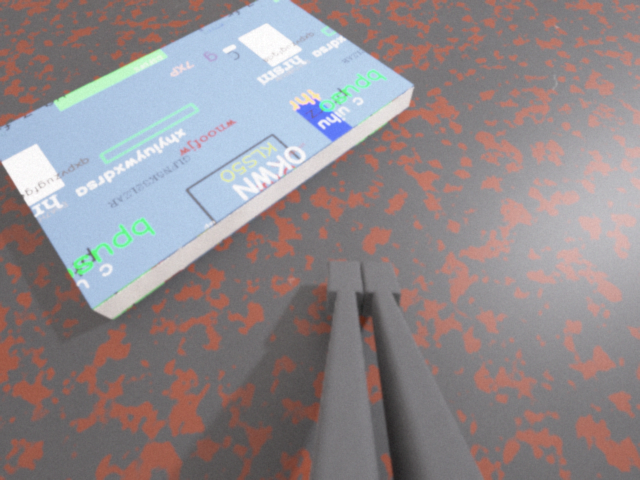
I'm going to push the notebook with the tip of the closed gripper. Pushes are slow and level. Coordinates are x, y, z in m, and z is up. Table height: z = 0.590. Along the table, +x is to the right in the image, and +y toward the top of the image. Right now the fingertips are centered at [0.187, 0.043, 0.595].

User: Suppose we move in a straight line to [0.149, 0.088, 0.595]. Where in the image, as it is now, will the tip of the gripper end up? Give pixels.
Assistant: [248, 157]

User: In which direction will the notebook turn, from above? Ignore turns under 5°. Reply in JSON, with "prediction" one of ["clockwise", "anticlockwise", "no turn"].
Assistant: {"prediction": "no turn"}
